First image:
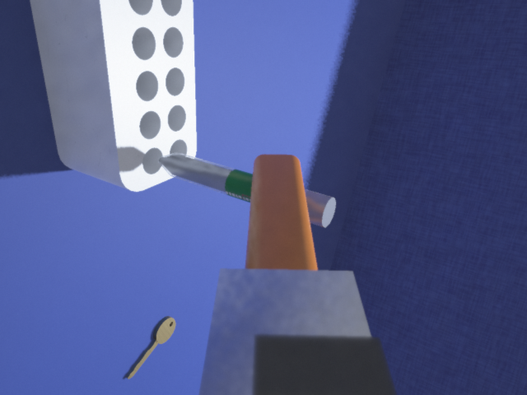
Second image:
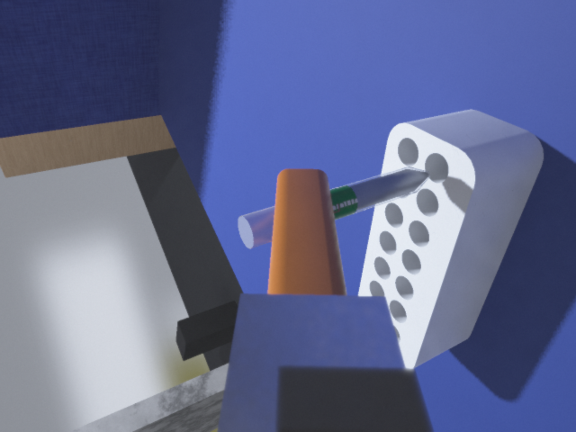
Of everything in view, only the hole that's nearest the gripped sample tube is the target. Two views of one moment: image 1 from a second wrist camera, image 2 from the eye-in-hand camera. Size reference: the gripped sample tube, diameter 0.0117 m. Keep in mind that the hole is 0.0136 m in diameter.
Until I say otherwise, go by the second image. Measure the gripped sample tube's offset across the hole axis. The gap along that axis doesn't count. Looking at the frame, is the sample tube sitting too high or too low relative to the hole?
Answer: Too low
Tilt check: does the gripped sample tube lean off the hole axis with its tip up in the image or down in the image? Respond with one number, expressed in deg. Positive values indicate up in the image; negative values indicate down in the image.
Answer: 1.3
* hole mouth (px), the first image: (153, 161)
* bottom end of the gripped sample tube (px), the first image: (159, 159)
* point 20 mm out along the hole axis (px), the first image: (183, 170)
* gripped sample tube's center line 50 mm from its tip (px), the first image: (243, 185)
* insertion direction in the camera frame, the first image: [-0.85, -0.26, 0.46]
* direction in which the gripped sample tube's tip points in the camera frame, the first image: [-0.83, -0.27, 0.48]
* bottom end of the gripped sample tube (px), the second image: (427, 174)
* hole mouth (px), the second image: (436, 168)
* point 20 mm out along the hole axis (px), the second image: (402, 177)
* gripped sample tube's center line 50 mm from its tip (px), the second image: (337, 203)
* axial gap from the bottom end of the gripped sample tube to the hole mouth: 5 mm
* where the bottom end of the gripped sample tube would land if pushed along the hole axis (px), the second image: (435, 172)
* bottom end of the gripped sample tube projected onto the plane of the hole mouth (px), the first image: (152, 157)
